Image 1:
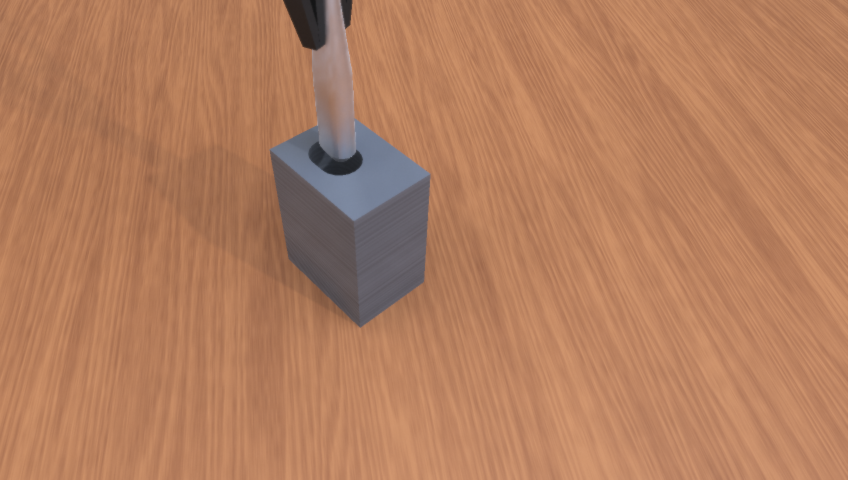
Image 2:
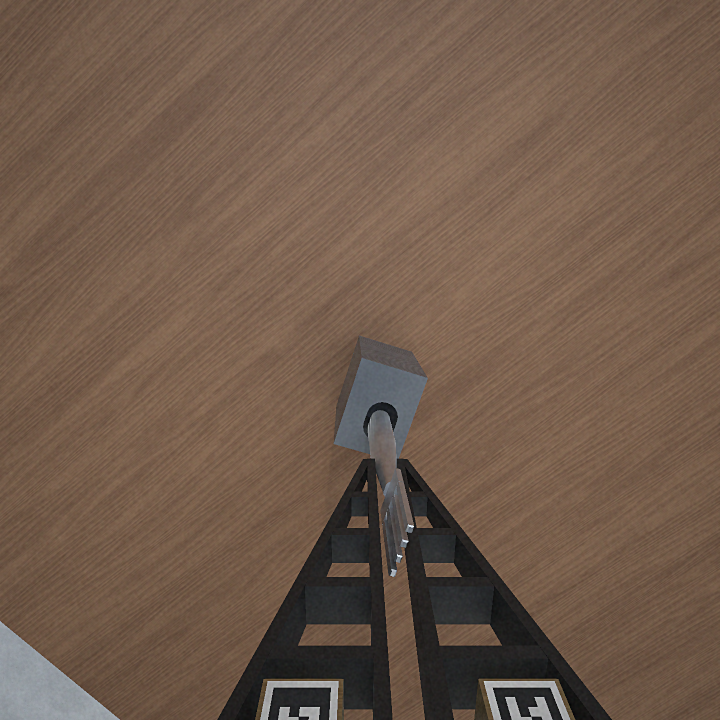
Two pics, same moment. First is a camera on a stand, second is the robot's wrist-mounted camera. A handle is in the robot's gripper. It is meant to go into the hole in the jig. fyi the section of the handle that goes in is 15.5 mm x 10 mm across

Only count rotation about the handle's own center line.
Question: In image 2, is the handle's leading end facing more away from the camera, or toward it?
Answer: Away
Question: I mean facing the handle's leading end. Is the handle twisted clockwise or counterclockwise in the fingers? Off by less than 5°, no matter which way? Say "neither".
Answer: Counterclockwise
